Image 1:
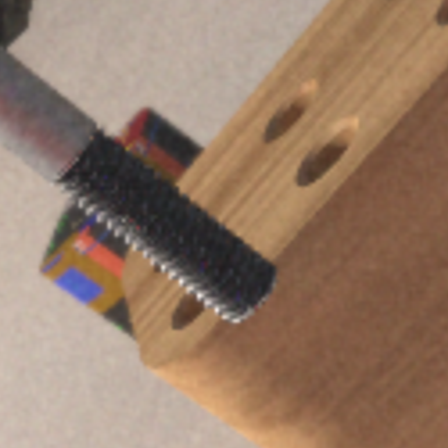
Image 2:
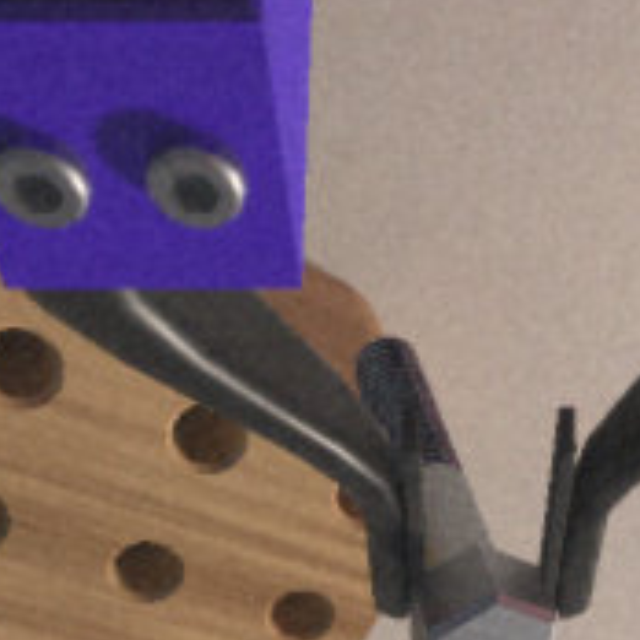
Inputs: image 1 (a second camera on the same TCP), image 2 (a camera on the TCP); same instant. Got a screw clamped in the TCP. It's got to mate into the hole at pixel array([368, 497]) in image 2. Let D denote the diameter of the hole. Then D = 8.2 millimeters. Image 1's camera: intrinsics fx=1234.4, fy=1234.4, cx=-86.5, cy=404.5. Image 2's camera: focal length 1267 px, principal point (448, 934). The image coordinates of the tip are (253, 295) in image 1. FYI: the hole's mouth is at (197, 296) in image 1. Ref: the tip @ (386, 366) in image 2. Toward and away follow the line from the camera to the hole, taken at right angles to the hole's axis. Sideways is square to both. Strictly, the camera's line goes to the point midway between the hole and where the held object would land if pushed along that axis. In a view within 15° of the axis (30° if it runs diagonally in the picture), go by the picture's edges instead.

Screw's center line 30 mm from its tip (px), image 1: (38, 125)
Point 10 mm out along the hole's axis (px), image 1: (134, 250)
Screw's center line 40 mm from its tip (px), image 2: (466, 584)
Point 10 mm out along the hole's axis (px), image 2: (386, 545)
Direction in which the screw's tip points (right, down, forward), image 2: [-0.23, -0.79, 0.57]
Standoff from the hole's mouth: 1.5 mm
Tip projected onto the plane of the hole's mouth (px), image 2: (383, 360)
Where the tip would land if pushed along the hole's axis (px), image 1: (264, 303)
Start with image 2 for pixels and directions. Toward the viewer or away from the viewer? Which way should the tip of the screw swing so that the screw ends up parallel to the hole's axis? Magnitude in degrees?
Toward, 1 deg
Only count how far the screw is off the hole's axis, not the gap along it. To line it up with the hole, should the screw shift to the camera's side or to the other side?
the other side
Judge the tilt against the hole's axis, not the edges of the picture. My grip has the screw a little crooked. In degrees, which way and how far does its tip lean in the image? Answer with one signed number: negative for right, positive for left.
-2°
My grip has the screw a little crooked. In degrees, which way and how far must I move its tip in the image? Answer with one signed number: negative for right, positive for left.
2°
